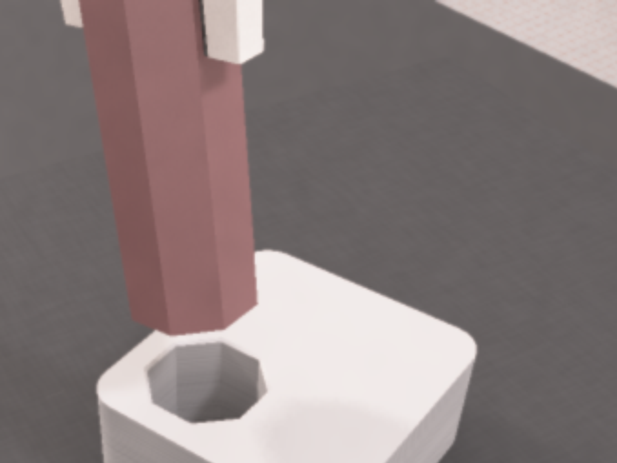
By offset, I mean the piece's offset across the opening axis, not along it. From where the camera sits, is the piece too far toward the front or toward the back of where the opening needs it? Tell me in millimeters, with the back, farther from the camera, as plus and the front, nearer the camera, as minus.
-3 mm
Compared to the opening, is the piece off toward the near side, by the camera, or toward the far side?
Toward the near side, 3 mm.
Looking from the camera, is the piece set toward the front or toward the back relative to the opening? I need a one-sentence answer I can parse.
It is set toward the front.
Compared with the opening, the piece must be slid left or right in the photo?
Right
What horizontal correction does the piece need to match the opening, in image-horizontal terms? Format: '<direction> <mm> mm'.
right 4 mm
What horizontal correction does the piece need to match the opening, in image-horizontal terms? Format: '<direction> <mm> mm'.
right 4 mm
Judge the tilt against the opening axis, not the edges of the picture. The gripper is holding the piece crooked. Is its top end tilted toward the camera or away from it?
away
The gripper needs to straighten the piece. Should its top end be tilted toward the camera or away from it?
toward
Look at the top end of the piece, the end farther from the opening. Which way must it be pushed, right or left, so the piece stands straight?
Right
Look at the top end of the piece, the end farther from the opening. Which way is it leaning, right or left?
Left
